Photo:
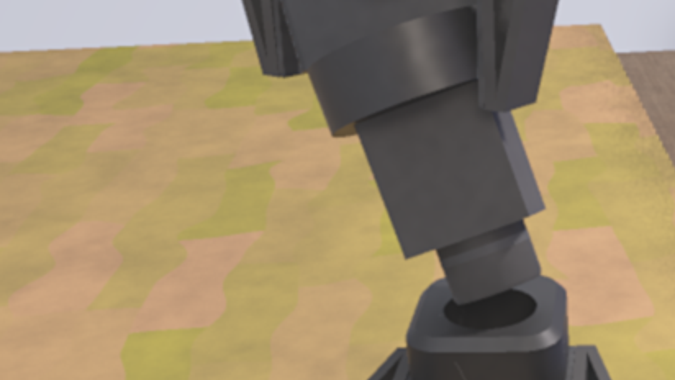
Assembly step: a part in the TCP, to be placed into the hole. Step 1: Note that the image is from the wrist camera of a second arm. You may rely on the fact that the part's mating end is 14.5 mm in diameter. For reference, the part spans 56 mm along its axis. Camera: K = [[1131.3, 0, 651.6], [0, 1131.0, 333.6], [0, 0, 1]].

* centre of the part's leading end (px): (499, 289)
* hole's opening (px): (490, 307)
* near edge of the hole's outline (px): (491, 329)
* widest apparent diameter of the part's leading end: 88 px
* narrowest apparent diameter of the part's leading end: 6 px
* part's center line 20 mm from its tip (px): (454, 166)
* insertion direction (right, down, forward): [0.00, 0.88, 0.47]
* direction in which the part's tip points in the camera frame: [0.33, 0.93, 0.15]
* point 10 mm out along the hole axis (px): (485, 249)
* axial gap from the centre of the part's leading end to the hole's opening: 3.2 mm
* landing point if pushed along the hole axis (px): (501, 307)

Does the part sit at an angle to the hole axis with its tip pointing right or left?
right

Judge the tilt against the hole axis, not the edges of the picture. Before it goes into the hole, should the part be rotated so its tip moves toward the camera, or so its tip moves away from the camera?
It should be rotated so its tip moves away from the camera.
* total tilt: 27°
